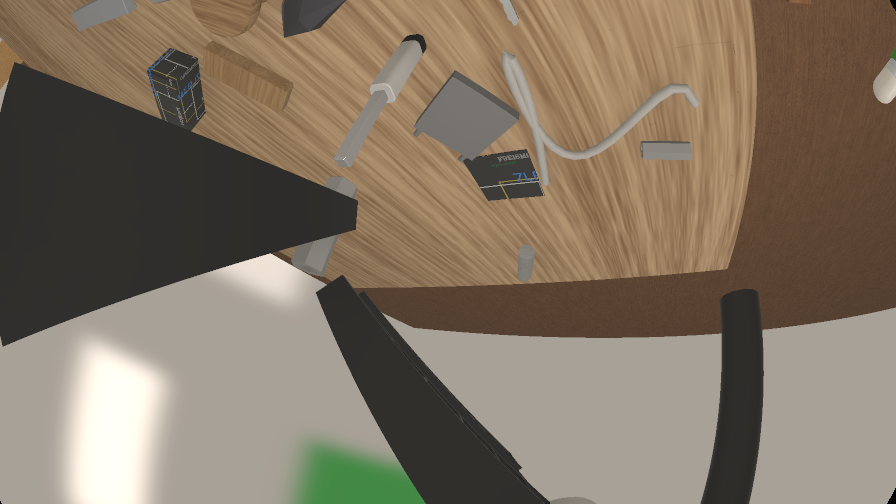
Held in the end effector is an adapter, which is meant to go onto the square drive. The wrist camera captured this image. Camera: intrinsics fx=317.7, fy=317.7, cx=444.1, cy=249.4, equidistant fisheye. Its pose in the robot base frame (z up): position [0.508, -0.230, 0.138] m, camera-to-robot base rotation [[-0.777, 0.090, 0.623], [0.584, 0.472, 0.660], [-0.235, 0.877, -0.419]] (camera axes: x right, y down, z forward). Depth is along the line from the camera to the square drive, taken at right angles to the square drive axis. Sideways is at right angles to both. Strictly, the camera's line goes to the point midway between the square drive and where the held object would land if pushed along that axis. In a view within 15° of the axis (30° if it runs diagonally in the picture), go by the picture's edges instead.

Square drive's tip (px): (341,163)
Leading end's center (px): (343,185)
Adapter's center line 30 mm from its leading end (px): (315,247)
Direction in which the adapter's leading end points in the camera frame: [0.23, -0.89, 0.40]
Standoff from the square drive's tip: 8.5 mm
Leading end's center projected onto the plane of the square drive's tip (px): (350,170)
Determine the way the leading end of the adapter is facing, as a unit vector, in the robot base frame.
[-0.01, -0.02, -1.00]
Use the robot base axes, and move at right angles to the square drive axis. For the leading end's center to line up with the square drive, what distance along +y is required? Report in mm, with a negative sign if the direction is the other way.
-5.2
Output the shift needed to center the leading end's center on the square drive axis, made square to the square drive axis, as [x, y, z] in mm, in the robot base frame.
[0.3, -5.2, 0.0]
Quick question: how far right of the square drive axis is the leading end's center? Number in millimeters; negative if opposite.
4.9
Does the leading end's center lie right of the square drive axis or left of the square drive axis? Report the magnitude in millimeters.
Right, 4.9 mm
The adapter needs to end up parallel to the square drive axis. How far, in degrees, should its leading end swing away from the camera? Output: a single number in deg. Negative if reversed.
1
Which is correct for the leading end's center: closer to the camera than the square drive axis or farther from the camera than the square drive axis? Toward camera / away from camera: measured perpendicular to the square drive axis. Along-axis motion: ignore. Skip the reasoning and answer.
Farther
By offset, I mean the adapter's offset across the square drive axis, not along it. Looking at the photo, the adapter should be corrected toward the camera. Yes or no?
Yes
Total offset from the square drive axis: 5.2 mm
